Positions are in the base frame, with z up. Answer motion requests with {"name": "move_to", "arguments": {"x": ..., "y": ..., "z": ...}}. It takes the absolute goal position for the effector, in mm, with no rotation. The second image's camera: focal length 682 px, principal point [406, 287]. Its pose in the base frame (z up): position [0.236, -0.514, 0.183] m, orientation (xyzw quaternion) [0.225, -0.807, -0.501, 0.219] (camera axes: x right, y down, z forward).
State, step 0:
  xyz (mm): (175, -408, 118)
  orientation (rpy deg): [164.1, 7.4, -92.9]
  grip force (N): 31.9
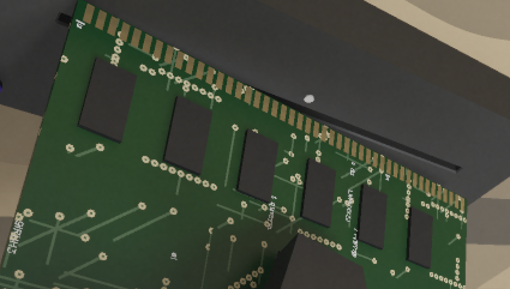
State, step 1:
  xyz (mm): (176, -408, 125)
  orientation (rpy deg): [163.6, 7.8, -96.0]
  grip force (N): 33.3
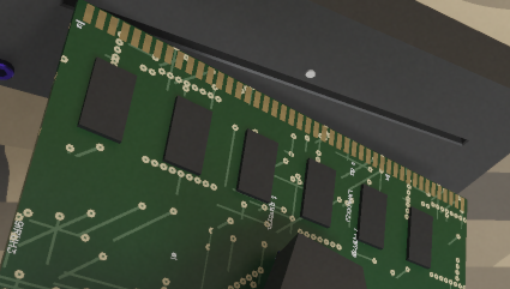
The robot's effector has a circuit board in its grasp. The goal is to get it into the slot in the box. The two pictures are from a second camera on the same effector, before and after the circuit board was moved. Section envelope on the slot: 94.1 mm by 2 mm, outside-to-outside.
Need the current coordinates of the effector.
(176, -408, 125)
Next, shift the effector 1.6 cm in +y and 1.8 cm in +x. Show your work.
Now at (176, -408, 125)
Move by (18, 16, 0)
x: 176 + 18 = 194
y: -408 + 16 = -392
z: 125 + 0 = 125
Final answer: {"name": "move_to", "arguments": {"x": 194, "y": -392, "z": 125}}
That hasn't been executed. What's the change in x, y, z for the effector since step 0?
(1, 0, 7)
